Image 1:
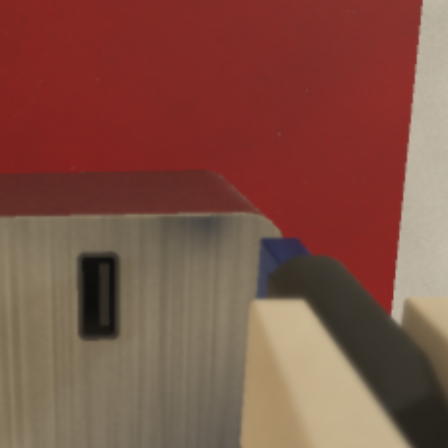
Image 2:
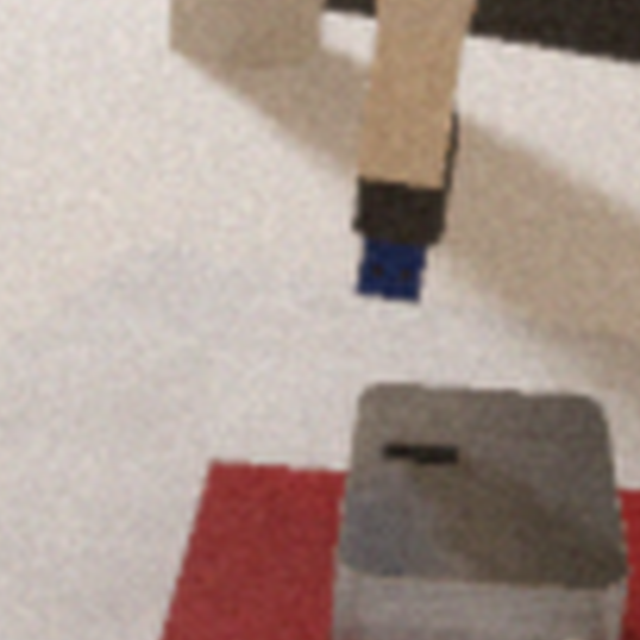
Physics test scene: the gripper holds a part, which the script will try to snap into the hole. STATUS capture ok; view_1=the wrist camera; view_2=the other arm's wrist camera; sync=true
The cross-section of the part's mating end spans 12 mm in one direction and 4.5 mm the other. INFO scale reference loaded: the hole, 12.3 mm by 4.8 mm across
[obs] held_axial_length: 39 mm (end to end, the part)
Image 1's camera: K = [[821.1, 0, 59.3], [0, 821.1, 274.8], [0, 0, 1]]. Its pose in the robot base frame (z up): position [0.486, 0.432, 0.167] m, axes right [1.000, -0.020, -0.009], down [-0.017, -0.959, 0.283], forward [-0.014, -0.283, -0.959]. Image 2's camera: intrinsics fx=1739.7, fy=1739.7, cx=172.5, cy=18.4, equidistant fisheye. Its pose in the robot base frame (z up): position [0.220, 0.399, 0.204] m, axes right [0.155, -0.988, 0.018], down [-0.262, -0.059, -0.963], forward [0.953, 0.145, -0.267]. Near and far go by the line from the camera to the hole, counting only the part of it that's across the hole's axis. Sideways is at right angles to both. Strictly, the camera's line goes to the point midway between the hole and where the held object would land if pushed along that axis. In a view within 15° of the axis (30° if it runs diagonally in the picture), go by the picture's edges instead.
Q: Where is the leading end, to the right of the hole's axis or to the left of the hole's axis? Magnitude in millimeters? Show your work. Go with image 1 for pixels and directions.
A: Leading end at (275, 284), hole at (98, 296)
Gap along the axis ≈ 21.0 mm
Pushed straight in, it lands at (240, 241)
Its miss has a component of 151.7 px to the right
Scale that way ≈ 6.87 px/mm
Offset = 151.7 / 6.87 = 22.1 mm
So: right, 22.1 mm
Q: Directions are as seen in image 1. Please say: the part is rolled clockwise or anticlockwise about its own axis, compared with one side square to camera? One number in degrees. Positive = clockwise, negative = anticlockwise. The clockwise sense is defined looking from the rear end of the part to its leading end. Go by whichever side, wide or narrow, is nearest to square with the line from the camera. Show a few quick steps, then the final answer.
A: Across its leading end, its midline runs from (256, 284) to (293, 283)
Square to the camera, that would run from (259, 294) to (291, 273)
So it's rolled about 34° clockwise
So: 34
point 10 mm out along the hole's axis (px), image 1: (101, 319)
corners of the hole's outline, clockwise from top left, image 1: (82, 257), (114, 256), (114, 335), (83, 335)
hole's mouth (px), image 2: (419, 454)
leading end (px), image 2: (386, 295)
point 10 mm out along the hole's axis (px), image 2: (423, 404)
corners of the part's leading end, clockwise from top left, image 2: (355, 286), (419, 295), (419, 305), (353, 296)
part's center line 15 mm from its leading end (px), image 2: (398, 220)
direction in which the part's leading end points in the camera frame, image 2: [-0.10, 0.96, 0.27]
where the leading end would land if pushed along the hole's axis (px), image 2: (379, 397)
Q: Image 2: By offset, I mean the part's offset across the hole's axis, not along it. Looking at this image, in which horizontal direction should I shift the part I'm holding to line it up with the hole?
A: To the right.
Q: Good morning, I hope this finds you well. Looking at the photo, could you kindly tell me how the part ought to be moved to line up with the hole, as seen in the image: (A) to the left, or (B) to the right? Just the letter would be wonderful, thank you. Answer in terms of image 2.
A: B
